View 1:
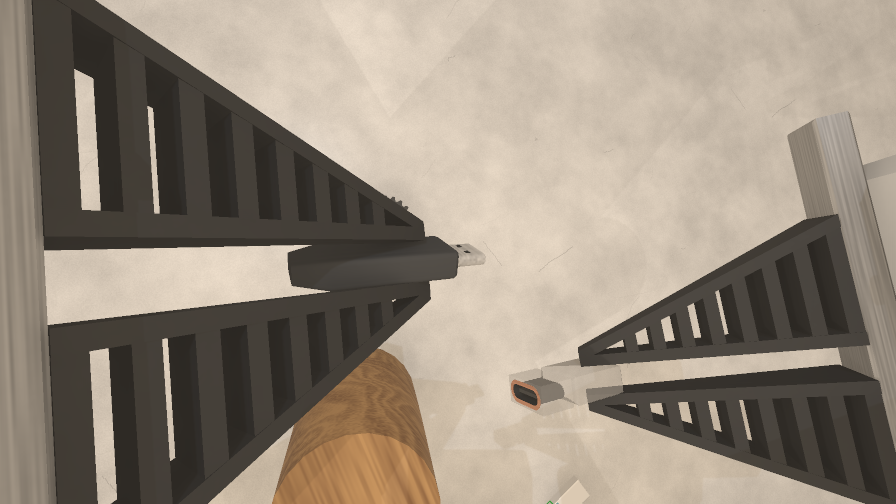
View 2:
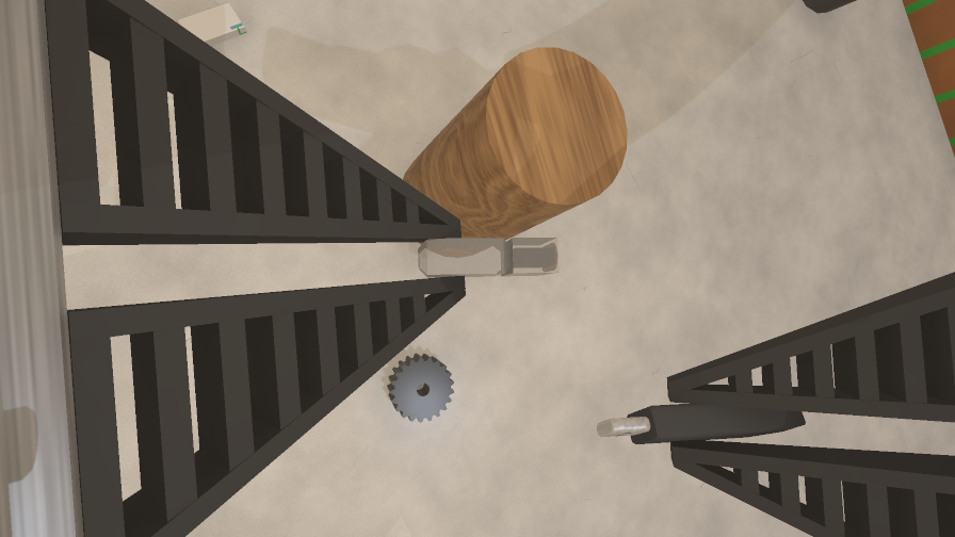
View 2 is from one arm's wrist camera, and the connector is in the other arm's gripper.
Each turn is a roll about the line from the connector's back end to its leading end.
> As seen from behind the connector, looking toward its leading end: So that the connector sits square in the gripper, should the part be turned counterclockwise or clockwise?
counterclockwise
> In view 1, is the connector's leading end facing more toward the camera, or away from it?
away
